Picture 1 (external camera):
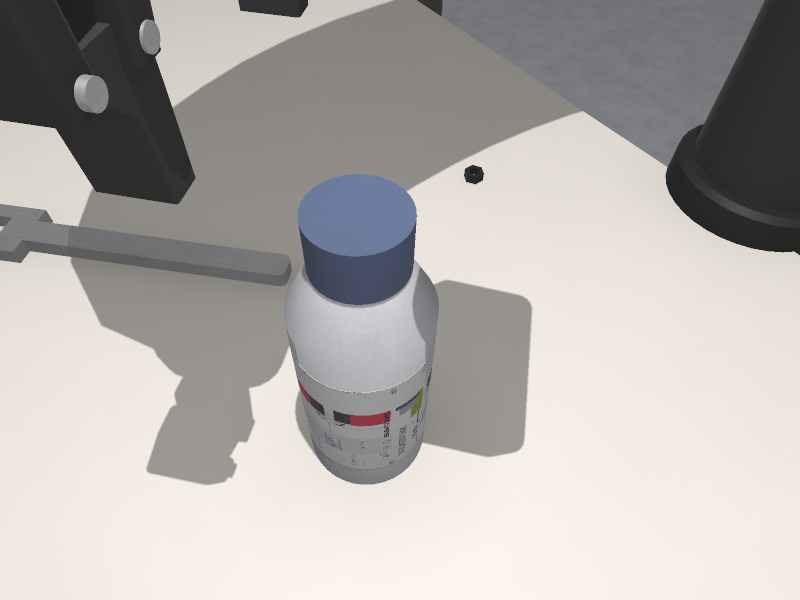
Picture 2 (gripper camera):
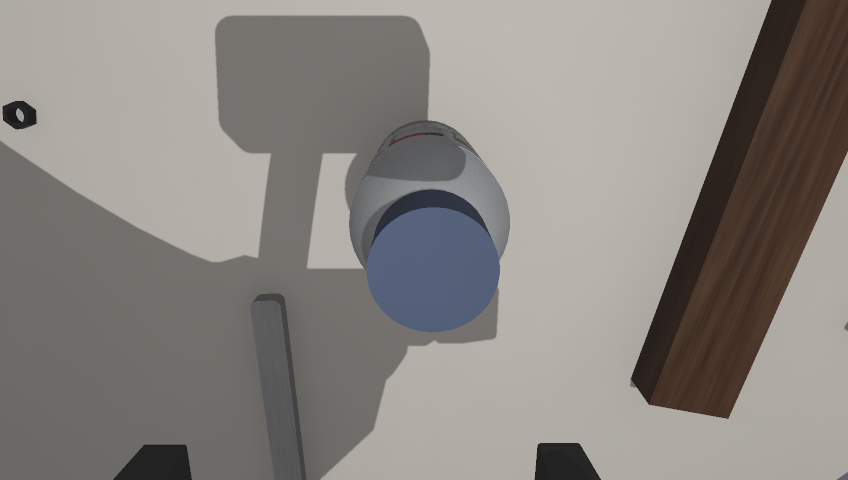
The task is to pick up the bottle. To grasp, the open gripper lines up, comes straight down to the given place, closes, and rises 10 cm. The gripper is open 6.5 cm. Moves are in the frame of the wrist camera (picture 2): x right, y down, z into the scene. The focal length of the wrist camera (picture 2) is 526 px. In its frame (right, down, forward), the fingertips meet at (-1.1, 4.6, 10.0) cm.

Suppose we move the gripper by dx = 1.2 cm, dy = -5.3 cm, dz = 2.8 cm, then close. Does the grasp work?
Yes.

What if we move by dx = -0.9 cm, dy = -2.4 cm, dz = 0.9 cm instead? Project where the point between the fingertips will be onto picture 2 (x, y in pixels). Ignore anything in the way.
(327, 346)

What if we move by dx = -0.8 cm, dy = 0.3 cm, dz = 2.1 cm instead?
(339, 449)
